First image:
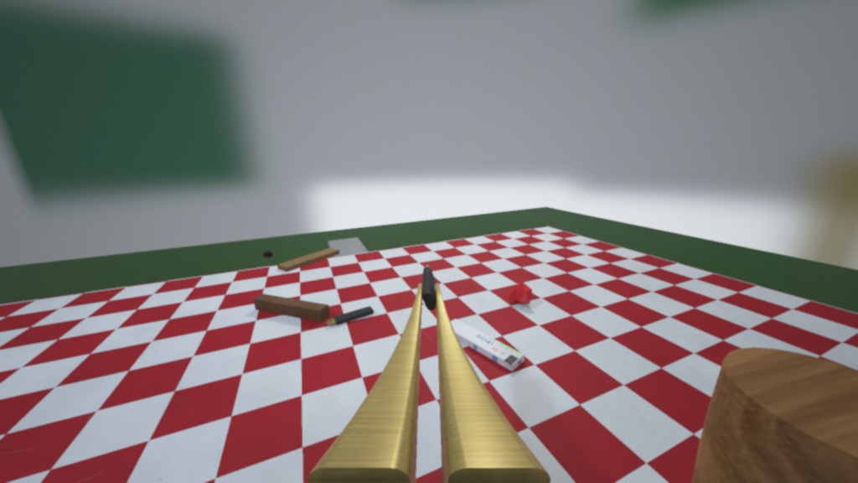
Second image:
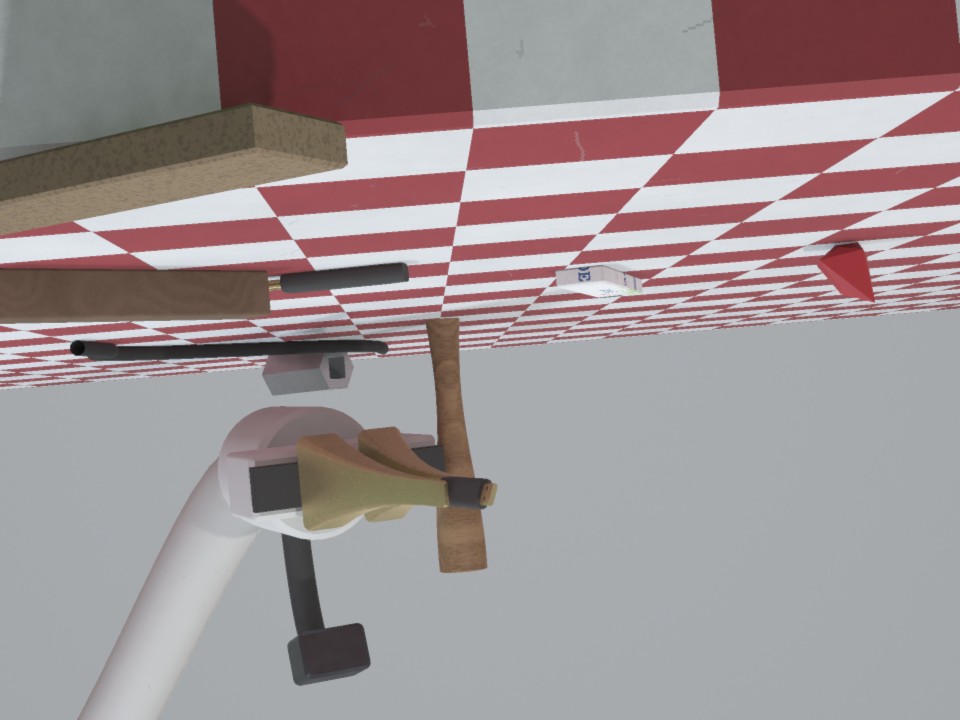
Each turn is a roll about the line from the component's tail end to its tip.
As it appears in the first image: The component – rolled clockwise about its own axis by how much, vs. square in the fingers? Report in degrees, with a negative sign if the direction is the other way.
-23

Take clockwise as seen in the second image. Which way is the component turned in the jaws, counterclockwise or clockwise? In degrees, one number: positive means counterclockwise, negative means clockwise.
-23

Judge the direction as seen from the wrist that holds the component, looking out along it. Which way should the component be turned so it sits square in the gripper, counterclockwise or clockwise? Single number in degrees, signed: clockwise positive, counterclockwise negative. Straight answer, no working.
+23

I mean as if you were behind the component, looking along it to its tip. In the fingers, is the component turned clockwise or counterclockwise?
counterclockwise

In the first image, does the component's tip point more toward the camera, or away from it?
away
